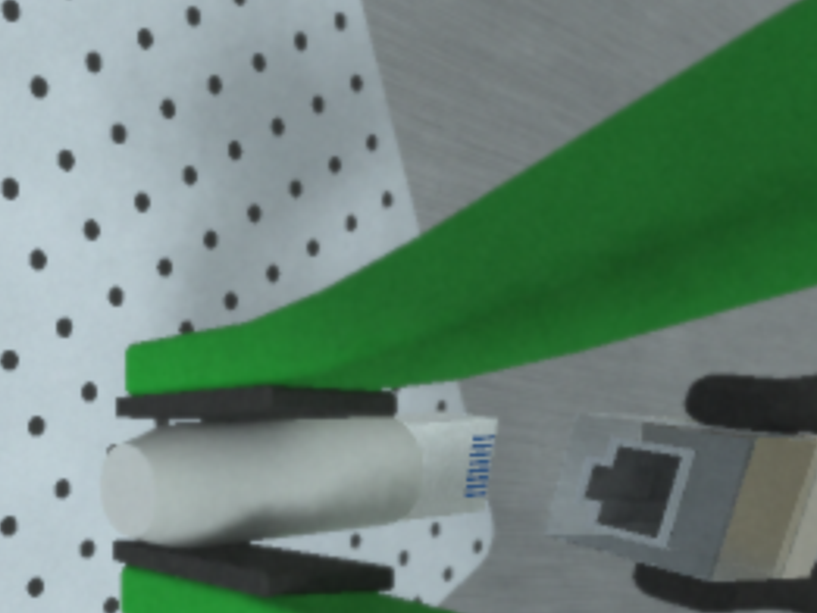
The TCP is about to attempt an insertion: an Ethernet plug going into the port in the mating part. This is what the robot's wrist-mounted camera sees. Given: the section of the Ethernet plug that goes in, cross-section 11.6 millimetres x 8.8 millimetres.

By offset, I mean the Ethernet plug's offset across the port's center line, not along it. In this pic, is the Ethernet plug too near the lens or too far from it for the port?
Too near

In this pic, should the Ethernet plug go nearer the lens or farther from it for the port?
Farther

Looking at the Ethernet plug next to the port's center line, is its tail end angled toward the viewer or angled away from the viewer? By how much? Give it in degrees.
away, 1°

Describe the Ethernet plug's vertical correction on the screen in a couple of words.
Move it down

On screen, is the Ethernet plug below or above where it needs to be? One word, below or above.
above

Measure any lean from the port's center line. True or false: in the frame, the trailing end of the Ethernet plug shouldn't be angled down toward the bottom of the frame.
True

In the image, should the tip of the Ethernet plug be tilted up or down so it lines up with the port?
down

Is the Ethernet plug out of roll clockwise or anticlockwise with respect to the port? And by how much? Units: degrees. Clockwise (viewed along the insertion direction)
anticlockwise, 2°

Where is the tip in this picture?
(463, 459)

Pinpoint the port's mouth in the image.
(637, 491)

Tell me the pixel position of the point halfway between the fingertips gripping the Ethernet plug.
(168, 479)

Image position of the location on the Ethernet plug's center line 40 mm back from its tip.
(201, 483)

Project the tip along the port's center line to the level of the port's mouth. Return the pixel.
(656, 464)

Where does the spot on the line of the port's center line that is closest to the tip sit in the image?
(445, 489)

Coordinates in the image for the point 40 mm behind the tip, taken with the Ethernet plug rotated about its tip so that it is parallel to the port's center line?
(205, 453)
